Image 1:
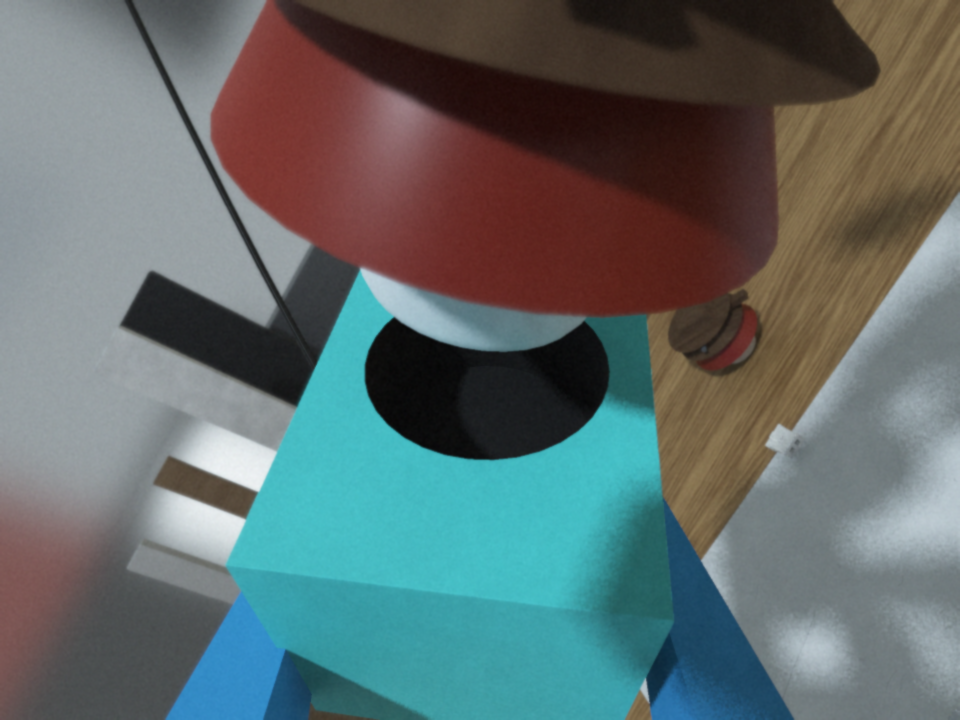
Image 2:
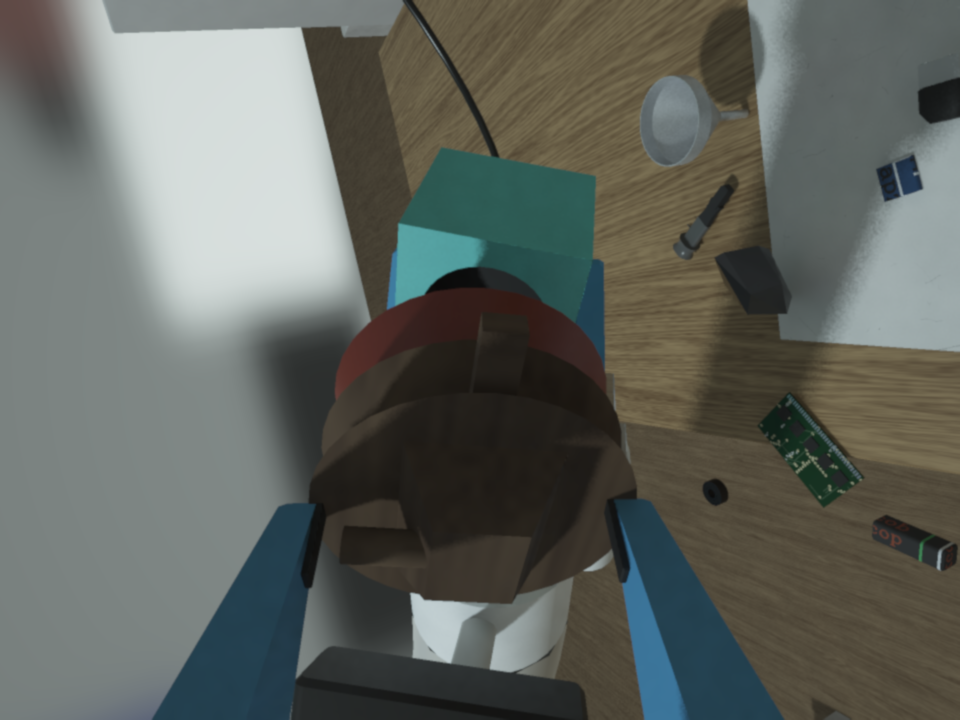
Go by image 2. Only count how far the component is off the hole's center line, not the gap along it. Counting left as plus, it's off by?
1.4 mm
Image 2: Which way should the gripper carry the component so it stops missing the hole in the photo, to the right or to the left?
It should carry it to the right.
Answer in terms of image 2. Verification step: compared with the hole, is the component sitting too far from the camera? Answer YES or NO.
NO
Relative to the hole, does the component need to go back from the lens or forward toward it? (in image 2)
Back from the lens, 1.6 mm.
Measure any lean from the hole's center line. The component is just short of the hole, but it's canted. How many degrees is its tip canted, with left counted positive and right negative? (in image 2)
+10°
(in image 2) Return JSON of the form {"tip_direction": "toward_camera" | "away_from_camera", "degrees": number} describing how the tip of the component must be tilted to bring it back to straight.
{"tip_direction": "toward_camera", "degrees": 3}
